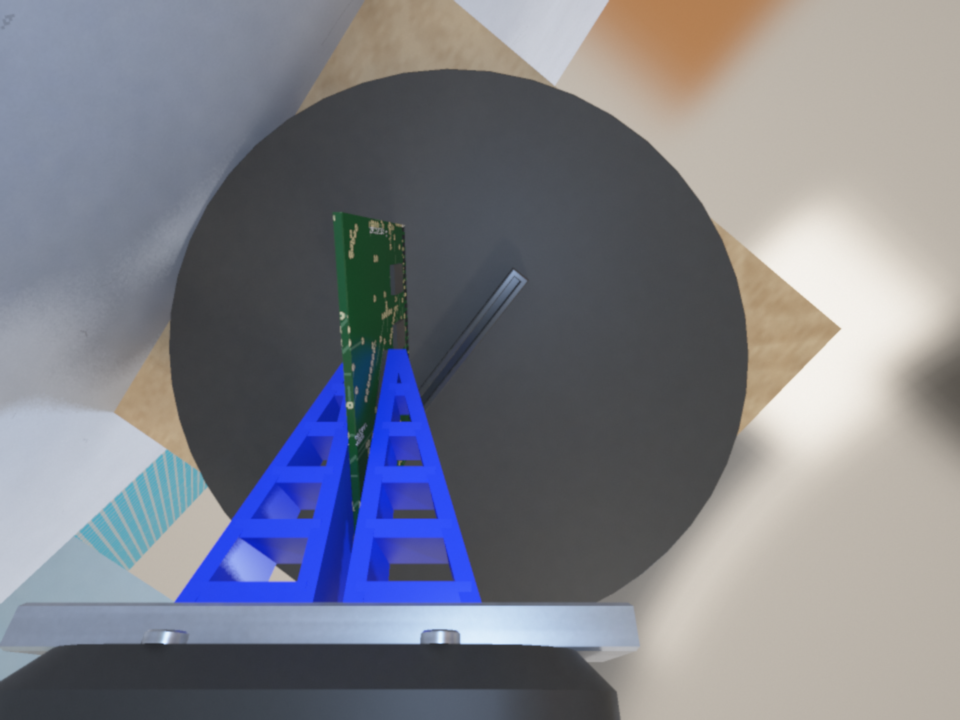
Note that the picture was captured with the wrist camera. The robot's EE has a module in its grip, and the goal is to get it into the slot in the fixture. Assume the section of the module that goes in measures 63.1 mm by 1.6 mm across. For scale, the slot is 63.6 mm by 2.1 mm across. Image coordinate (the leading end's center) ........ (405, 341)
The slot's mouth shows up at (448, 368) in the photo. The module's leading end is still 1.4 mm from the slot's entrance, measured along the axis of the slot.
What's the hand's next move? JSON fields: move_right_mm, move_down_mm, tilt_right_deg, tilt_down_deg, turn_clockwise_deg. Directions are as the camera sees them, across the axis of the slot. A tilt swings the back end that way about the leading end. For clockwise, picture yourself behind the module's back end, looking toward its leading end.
{"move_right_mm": 11.6, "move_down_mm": 7.9, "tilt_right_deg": 0, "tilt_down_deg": -1, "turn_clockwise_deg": 38}
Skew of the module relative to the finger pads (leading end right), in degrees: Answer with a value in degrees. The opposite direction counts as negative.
3
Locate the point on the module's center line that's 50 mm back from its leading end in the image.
(354, 394)
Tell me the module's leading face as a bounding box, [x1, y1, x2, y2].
[398, 229, 412, 442]
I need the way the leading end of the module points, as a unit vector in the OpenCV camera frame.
[0.05, -0.23, 0.97]
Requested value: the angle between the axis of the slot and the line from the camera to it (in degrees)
15°
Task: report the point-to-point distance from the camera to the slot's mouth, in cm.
14.0 cm
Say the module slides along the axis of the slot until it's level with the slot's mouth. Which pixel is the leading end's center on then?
(406, 340)
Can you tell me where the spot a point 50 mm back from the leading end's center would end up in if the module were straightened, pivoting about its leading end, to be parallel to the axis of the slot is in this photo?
(352, 391)
